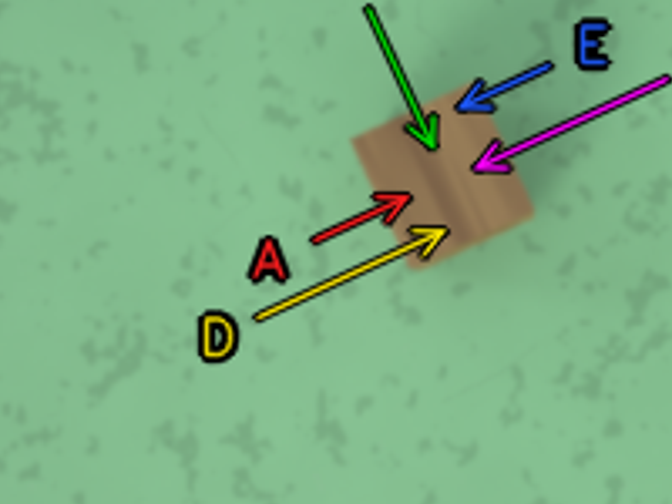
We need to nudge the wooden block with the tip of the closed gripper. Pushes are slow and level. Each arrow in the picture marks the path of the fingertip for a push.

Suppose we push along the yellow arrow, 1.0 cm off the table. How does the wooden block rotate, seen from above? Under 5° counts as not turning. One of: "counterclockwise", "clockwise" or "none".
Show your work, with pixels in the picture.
The push goes from (257, 317) to (442, 231).
In the picture, it goes mostly right.
The center of mass is at (447, 180).
The push's line passes below the center of mass.
Pushing right, below the center of mass, turns it counterclockwise.
Answer: counterclockwise
